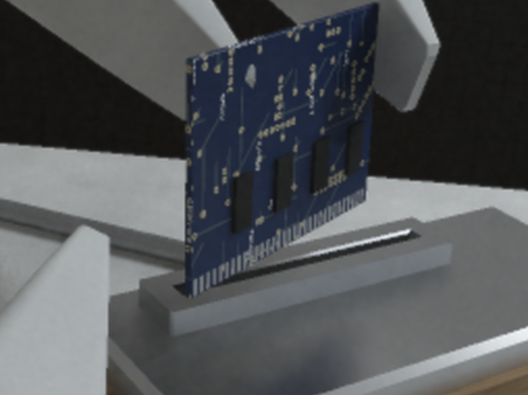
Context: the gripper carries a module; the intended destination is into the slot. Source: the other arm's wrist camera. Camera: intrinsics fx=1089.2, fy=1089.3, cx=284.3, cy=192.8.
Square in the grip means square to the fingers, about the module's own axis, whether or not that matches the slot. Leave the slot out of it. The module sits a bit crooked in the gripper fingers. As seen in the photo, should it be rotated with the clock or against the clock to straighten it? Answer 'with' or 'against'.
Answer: with
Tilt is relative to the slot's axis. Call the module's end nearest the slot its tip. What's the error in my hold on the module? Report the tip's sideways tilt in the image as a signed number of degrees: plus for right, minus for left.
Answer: 2°
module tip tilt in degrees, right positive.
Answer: 2
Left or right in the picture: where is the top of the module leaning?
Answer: Left
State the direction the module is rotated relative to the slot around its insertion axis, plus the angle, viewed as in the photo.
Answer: counterclockwise, 21°
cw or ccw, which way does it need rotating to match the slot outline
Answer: cw
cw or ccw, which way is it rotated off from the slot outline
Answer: ccw
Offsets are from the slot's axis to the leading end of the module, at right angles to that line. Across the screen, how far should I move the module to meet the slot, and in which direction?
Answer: 5.0 mm to the right
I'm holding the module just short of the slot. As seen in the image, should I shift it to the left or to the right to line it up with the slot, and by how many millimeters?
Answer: To the right, 5.0 mm
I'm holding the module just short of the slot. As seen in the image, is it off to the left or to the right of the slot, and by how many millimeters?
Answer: To the left, 5.0 mm
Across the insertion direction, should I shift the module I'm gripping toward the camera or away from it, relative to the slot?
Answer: I should shift it away from the camera.
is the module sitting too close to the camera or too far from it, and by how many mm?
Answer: too close to the camera, 15.4 mm
